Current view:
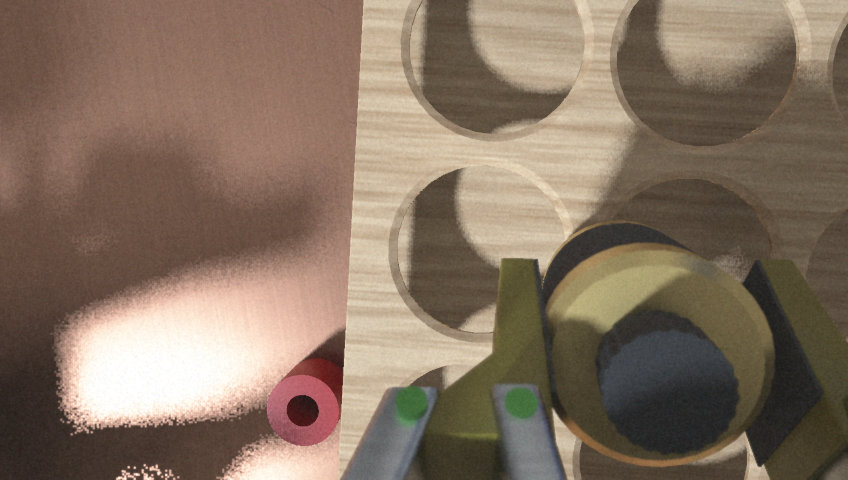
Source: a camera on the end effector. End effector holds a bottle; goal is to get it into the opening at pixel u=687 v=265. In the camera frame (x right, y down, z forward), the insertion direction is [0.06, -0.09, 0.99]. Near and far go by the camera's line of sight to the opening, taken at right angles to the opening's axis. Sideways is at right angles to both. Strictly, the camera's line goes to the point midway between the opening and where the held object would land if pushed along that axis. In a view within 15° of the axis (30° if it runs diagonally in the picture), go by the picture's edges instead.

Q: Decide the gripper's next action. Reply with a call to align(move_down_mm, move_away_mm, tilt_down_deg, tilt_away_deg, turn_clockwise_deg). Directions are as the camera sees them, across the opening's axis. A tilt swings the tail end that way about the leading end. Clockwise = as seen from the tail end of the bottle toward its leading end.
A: align(-12.7, 13.9, -6, 6, 0)
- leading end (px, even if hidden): [616, 292]
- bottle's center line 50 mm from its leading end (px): [648, 354]
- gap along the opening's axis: 4 mm
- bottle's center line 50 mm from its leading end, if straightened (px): [695, 341]
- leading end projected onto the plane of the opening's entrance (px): [612, 289]
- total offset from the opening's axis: 19 mm
